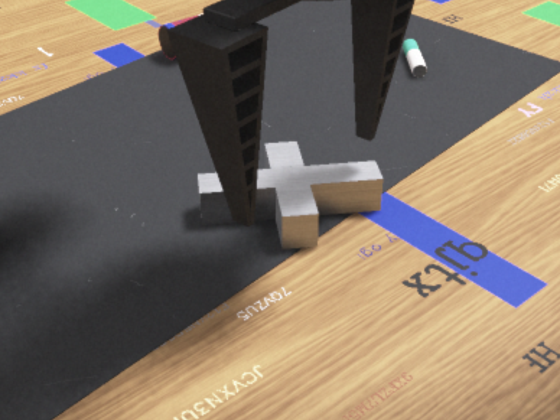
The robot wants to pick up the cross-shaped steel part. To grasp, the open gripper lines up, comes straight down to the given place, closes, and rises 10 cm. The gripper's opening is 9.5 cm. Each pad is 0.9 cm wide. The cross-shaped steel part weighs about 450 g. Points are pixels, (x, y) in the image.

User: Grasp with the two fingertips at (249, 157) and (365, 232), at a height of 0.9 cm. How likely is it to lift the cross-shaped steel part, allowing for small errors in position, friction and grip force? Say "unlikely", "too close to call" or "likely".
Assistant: too close to call
